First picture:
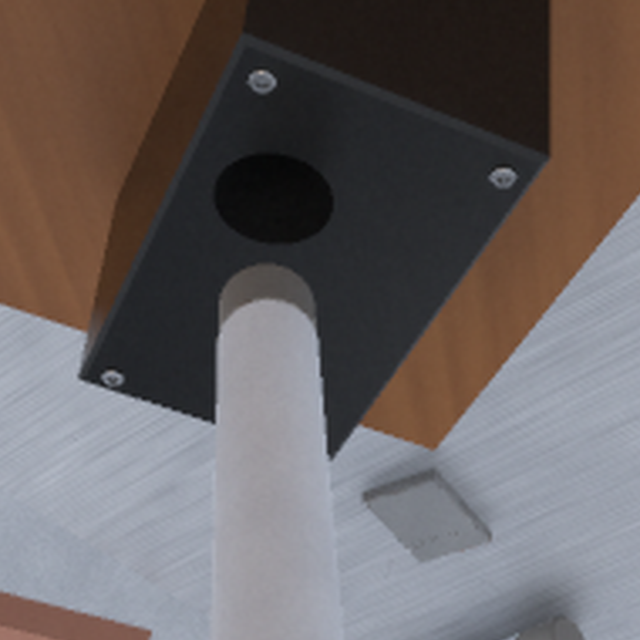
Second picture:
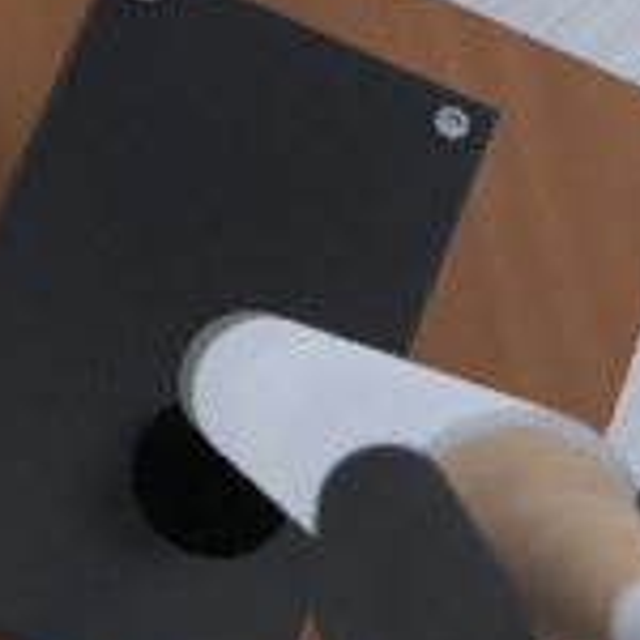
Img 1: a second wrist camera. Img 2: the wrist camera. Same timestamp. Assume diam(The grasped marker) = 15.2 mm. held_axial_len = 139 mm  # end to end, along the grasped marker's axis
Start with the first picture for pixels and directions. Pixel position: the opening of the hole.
(273, 200)

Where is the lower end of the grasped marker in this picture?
(266, 305)

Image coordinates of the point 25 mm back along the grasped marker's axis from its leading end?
(269, 379)

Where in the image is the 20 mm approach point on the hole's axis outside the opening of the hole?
(261, 288)

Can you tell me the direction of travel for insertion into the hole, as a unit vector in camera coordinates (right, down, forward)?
[0.07, -0.81, 0.59]

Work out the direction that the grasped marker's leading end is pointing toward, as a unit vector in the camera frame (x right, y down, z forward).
[-0.05, -0.55, 0.83]

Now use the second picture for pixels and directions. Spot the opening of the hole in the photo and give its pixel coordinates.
(214, 475)

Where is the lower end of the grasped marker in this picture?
(248, 381)

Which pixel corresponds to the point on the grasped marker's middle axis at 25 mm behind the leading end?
(285, 403)

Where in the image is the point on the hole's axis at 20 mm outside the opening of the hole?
(260, 433)

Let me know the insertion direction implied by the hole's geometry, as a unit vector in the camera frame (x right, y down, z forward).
[-0.10, 0.25, 0.96]

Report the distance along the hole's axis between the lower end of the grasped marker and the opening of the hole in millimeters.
17.3 mm

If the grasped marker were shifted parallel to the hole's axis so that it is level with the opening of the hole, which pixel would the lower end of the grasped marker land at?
(209, 421)

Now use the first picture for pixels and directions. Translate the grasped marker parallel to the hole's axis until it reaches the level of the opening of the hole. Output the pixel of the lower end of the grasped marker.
(276, 230)

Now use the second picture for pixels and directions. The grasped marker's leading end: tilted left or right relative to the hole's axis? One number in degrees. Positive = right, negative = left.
+6.5

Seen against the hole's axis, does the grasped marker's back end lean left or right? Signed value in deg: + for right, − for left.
-6.5

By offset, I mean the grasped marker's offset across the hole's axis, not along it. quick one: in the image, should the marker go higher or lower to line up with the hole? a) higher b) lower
b

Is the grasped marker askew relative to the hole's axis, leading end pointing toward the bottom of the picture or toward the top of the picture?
Up

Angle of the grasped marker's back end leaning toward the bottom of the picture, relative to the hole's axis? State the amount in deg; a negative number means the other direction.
+20.5

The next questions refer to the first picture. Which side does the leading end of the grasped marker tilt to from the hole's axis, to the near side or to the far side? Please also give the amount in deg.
21.3° to the far side

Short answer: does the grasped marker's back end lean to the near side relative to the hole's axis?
Yes

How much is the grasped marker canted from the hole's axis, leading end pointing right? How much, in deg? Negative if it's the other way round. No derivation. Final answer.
-3.9

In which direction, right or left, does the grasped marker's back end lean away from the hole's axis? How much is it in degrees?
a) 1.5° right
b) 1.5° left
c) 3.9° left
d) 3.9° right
d
